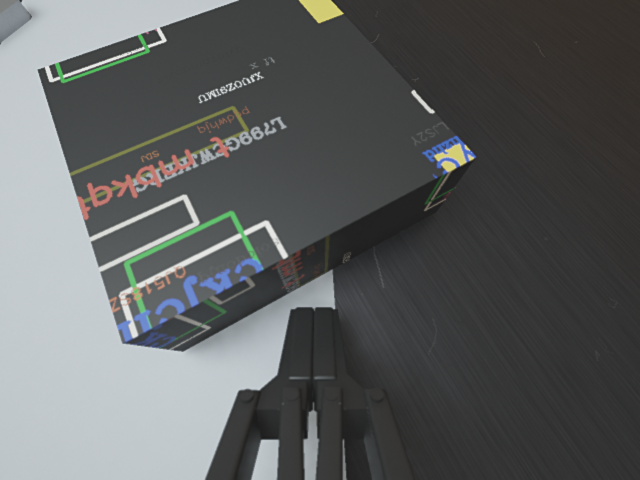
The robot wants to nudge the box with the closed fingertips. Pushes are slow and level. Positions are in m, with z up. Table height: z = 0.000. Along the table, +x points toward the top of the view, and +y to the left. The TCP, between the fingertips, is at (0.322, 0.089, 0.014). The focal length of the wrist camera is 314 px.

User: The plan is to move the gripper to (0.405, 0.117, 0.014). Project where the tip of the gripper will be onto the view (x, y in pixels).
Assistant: (266, 177)

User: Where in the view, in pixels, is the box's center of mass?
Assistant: (251, 146)

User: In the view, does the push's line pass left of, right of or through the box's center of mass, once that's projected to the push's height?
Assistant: Through it

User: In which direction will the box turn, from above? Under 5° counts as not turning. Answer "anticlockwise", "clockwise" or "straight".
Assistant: straight

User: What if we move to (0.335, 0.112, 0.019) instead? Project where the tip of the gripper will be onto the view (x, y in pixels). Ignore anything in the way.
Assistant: (266, 294)

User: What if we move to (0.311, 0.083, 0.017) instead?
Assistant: (328, 345)
